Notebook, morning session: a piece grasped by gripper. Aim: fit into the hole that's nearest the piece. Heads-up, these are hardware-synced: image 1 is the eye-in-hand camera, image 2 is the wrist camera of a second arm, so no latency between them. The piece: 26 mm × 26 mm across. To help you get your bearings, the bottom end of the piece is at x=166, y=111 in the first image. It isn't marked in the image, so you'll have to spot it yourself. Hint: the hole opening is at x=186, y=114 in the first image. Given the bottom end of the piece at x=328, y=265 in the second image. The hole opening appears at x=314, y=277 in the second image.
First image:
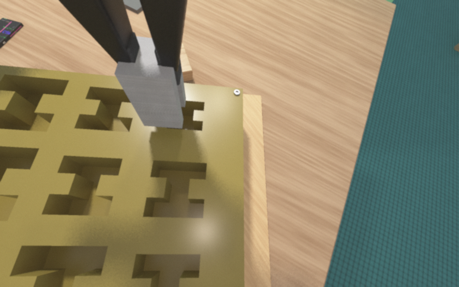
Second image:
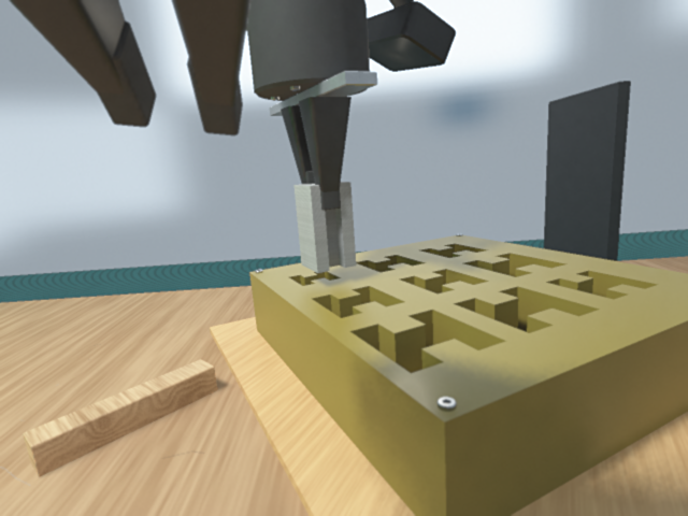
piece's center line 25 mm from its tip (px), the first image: x=158, y=89
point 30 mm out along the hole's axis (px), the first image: x=182, y=90
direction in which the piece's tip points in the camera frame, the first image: [-0.13, 0.40, 0.91]
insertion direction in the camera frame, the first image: [-0.13, 0.40, 0.91]
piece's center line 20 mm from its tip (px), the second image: x=325, y=233
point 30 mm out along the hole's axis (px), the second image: x=310, y=232
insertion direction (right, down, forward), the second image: [0.07, 0.97, 0.22]
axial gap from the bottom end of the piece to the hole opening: 10.0 mm
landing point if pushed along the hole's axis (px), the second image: x=329, y=280
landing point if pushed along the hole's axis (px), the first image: x=168, y=118
